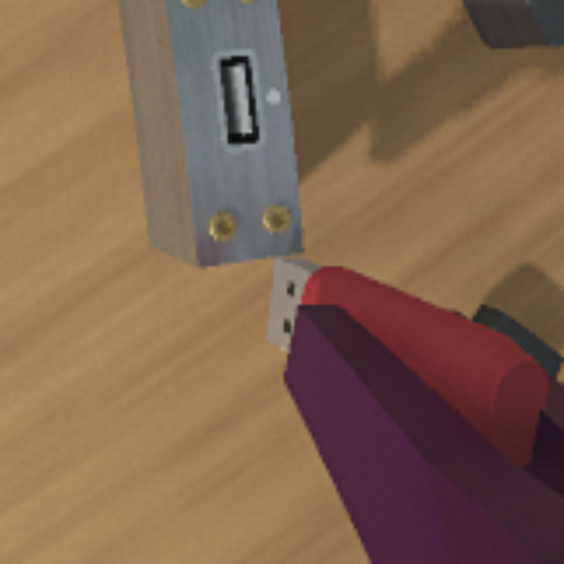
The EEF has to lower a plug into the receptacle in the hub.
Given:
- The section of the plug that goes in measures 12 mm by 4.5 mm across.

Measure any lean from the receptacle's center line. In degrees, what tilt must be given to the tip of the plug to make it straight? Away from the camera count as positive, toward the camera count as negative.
+7°

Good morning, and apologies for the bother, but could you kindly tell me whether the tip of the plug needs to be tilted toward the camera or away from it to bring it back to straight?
Away

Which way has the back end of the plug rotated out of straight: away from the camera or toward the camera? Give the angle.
Away from the camera, 7°

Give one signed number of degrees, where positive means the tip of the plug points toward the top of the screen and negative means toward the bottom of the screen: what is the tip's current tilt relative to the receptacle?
2

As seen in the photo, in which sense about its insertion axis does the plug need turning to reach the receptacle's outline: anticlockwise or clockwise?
anticlockwise

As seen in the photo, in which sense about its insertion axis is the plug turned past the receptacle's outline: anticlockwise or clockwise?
clockwise

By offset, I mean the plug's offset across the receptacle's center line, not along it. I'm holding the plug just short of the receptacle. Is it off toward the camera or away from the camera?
It's off away from the camera.

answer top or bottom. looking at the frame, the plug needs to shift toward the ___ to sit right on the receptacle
top
